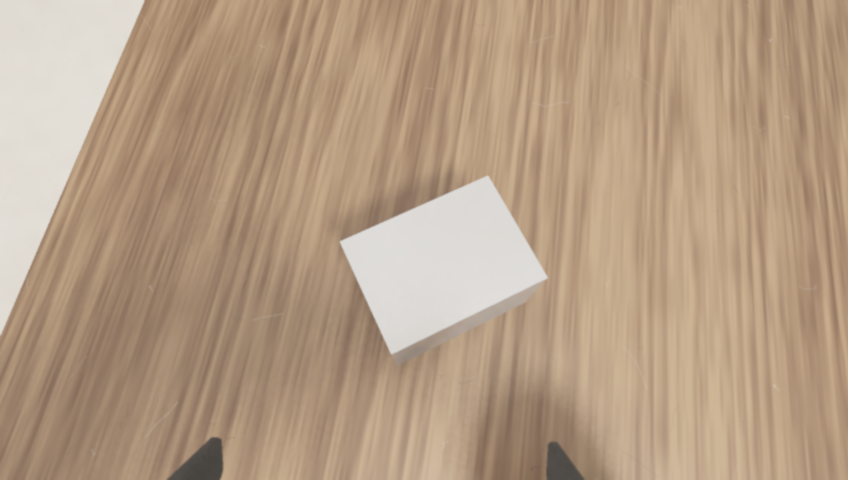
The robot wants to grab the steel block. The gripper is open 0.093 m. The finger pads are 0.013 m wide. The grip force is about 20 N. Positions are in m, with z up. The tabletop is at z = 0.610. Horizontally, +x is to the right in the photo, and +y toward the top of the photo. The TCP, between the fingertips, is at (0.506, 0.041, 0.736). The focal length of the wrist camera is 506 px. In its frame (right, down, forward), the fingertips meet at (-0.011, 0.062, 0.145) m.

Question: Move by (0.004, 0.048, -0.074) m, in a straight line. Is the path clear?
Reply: Yes.

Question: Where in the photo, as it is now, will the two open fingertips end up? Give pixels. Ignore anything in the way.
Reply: (304, 329) and (508, 332)

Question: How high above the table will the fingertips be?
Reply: 0.052 m

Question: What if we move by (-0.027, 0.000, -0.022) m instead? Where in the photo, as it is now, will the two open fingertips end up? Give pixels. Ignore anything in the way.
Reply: (164, 449) and (447, 453)

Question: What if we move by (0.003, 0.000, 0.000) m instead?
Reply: (232, 454) and (556, 458)
